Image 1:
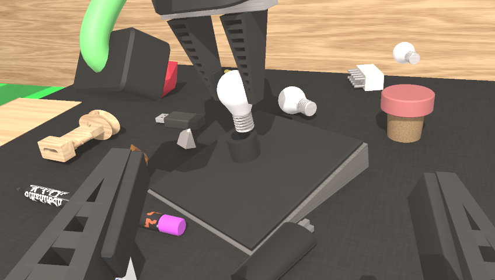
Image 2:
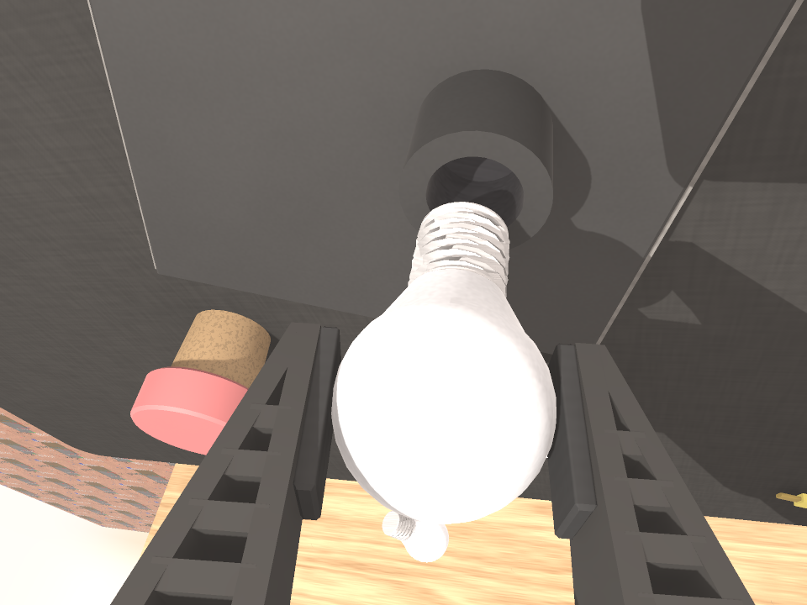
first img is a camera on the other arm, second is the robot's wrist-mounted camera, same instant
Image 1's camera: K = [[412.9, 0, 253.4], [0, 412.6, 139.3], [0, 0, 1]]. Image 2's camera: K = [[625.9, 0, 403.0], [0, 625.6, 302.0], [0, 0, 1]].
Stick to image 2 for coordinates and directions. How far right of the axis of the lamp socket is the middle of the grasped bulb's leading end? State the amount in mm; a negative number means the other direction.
-0.8

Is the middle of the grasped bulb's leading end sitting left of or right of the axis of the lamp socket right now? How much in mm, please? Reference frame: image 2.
0.8 mm left

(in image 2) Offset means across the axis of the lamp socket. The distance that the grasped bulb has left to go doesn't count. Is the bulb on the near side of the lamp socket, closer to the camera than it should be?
No

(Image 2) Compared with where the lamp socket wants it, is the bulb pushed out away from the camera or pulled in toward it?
Pushed out

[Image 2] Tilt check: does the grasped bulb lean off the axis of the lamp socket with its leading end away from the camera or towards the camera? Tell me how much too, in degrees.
2 deg towards

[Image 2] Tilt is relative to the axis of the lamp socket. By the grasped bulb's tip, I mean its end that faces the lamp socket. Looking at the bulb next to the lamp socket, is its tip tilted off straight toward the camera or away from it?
Its tip is tilted off toward the camera.
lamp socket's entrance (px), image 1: [240, 134]
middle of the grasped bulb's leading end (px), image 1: [245, 127]
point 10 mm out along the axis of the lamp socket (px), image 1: [237, 122]
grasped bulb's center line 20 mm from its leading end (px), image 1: [239, 103]
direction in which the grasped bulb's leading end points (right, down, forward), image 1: [0.18, 0.84, 0.51]
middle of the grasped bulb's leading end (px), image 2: [464, 234]
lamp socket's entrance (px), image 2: [474, 198]
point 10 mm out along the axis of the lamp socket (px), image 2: [468, 243]
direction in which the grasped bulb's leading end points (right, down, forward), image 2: [0.15, -0.75, 0.64]
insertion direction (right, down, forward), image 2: [0.16, -0.73, 0.66]
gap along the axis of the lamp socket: 2.8 mm
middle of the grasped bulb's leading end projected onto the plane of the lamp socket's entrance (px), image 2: [465, 222]
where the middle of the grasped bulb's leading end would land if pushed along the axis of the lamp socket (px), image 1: [245, 131]

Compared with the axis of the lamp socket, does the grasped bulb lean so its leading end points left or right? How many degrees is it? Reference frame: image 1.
1 deg left

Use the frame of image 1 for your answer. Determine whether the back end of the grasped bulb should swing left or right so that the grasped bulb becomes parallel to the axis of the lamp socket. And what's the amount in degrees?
1 deg left
